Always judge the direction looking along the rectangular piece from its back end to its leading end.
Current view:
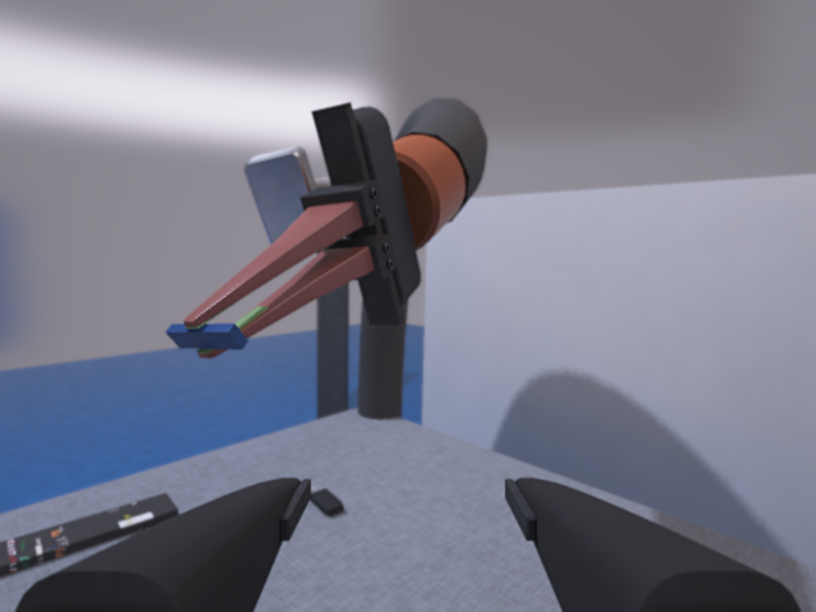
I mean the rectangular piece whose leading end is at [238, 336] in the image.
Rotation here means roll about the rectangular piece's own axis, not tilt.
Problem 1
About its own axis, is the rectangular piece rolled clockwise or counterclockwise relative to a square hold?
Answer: clockwise
